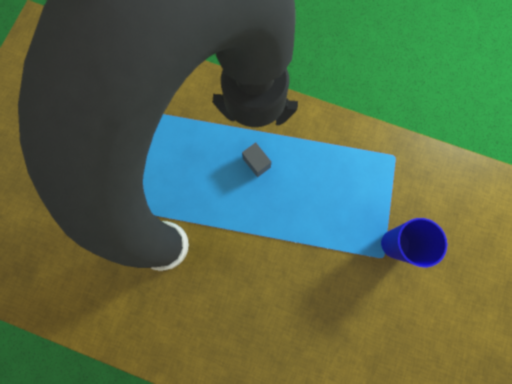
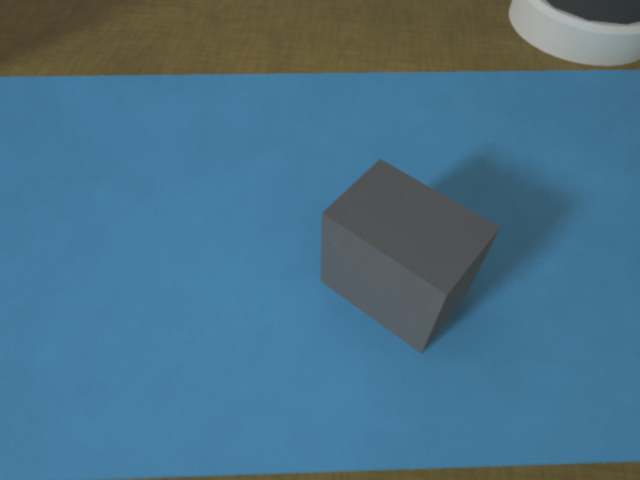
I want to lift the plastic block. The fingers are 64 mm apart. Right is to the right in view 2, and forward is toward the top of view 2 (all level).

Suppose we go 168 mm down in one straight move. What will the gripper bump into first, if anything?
The table
